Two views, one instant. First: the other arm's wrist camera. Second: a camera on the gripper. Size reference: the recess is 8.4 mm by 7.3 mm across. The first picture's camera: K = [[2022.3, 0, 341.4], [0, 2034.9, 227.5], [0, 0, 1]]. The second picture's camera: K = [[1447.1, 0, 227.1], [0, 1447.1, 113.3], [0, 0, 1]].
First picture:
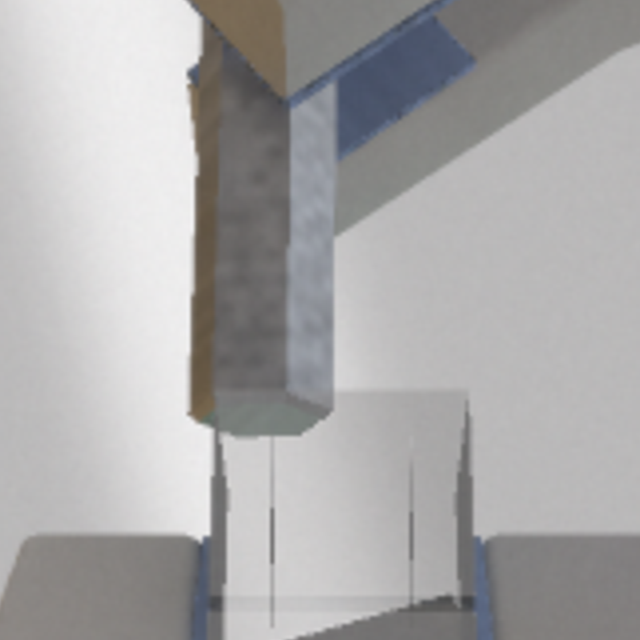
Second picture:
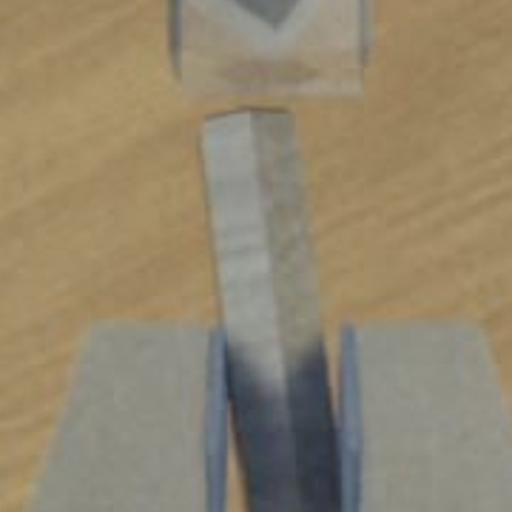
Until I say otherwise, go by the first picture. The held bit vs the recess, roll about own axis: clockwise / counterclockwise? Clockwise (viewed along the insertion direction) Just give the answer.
Counterclockwise
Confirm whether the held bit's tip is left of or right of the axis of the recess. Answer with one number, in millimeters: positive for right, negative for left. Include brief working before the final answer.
Tip at (260, 421), recess at (341, 445)
Gap along the axis ≈ 2.3 mm
Pushed straight in, it lands at (259, 459)
Its miss has a component of 82.2 px left
Scale that way ≈ 18.49 px/mm
Offset = 82.2 / 18.49 = 4.4 mm
=> -4.4
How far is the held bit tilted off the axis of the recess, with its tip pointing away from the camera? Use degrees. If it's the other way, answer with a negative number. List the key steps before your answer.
Tip at (260, 421)
10 mm back along its center line: (263, 251)
If it were straight, that would be at (263, 260)
The difference has a component of 10.3 px towards the camera
At about 8.38 px/mm, that's 10.3 / 8.38 = 1.2 mm
Its rear end leans asin(1.2 / 10) = 7° that way, so its tip points away from the camera
=> 7
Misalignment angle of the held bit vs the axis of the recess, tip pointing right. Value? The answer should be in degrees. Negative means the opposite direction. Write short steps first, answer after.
Tip at (260, 421)
10 mm back along its center line: (263, 251)
If it were straight, that would be at (263, 260)
The difference has a component of 0.2 px right
At about 17.49 px/mm, that's 0.2 / 17.49 = 0.0 mm
Its rear end leans asin(0.0 / 10) = 0° that way
=> 0
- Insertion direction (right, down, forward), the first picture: [0.00, 0.87, -0.49]
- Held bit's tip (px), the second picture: (242, 118)
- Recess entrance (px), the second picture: (268, 73)
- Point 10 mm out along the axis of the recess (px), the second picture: (269, 207)
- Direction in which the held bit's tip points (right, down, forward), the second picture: [-0.12, -0.96, 0.24]
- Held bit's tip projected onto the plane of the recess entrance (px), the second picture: (242, 88)
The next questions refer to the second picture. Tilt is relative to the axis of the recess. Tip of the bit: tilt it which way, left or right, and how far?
7° to the right
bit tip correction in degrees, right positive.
7
